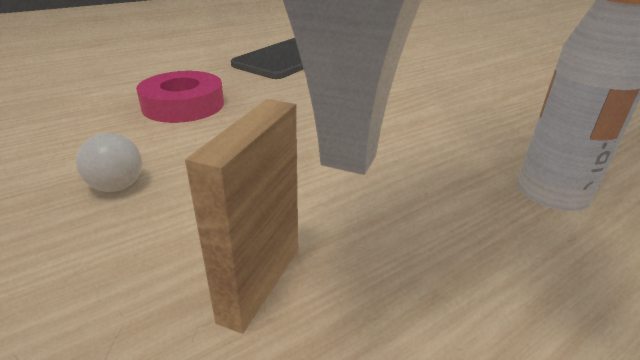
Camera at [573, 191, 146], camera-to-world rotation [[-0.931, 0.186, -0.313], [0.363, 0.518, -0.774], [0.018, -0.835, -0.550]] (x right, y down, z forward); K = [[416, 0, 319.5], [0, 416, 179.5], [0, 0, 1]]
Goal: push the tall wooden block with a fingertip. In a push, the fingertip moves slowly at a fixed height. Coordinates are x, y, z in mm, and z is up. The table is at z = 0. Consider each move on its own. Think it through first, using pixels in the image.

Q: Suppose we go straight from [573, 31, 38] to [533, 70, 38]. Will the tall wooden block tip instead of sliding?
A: Center of mass: [255, 215]
Path: [181, 196] to [297, 229]
The push is 38 mm up, and the edge of the base is 7 mm past the center of mass.
Tipping takes table friction over about 0.2, and most tables have more.
Answer: Yes

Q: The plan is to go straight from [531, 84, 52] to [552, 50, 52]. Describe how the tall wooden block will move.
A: Center of mass: [255, 215]
Path: [313, 222] to [237, 182]
The push is 52 mm up, and the edge of the base is 7 mm past the center of mass.
Tipping takes table friction over about 0.1, and most tables have more.
Answer: It starts to tip over.
